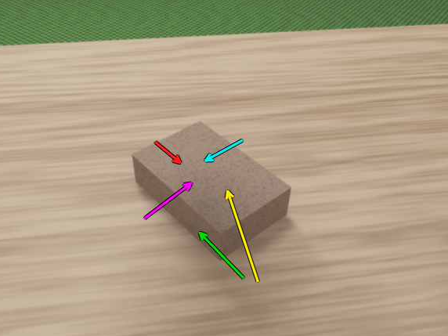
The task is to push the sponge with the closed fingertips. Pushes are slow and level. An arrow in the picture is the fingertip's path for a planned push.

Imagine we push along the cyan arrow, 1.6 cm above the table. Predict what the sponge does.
It slides, and turns counterclockwise by about 25° (seen from above).
